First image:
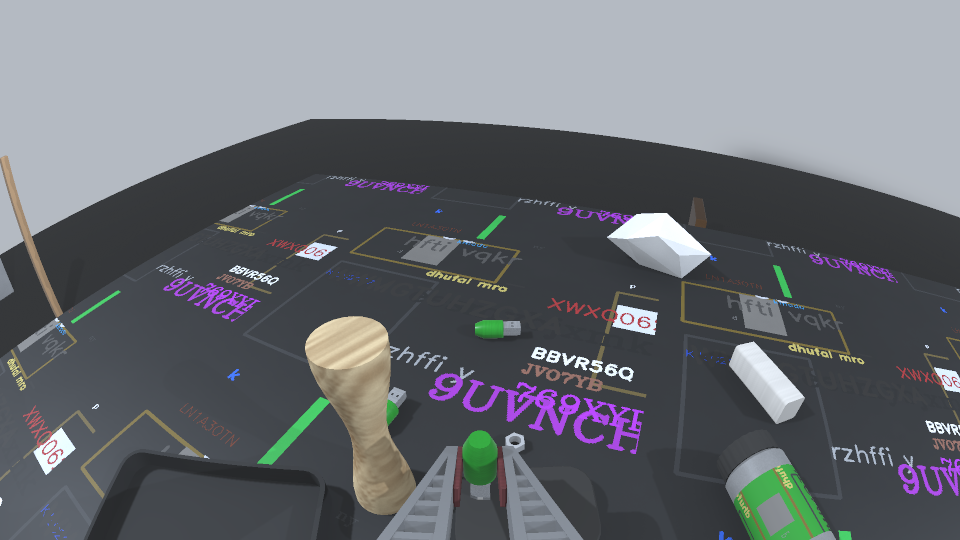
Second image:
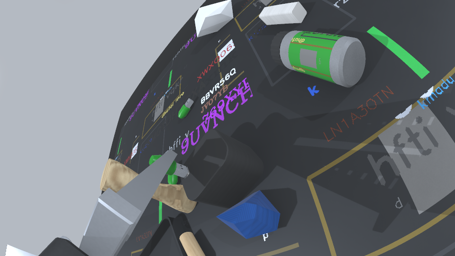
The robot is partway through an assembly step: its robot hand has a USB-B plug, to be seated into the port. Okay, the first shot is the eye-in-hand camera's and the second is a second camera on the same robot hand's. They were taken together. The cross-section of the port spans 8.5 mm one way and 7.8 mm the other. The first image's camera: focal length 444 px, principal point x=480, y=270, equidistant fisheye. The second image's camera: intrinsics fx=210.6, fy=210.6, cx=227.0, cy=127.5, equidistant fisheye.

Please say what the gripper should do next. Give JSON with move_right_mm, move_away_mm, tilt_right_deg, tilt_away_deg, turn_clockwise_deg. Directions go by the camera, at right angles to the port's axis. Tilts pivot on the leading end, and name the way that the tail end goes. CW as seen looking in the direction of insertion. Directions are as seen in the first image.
{"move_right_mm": -0.1, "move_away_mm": -0.1, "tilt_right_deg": 0, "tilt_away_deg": -1, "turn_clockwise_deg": 0}
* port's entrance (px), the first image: x=480, y=490
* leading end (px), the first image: x=480, y=489
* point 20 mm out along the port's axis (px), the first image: x=479, y=461
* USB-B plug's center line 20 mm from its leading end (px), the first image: x=479, y=459
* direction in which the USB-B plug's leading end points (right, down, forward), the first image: [0.01, 0.88, 0.48]
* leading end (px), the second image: x=185, y=172
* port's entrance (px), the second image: x=186, y=173
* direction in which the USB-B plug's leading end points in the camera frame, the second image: [0.72, 0.40, 0.57]
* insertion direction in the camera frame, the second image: [0.72, 0.39, 0.58]
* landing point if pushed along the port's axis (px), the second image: x=186, y=172
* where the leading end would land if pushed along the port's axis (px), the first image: x=480, y=490
